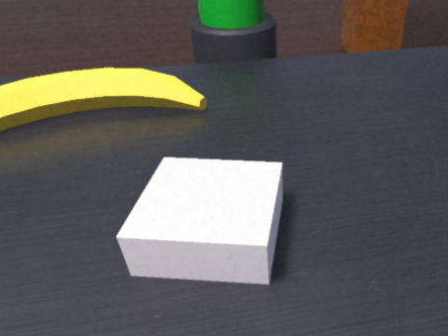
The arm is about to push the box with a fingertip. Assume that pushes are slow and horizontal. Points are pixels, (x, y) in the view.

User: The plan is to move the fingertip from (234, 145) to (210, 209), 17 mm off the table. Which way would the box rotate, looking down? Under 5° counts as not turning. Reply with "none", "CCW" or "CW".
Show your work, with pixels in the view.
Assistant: In the view, it goes mostly down.
The center of mass is at (211, 215). Projected to the push's height, it's at (210, 206).
The push's line passes through the center of mass.
Pushing down, through the center of mass, slides it with almost no turn.
Answer: none
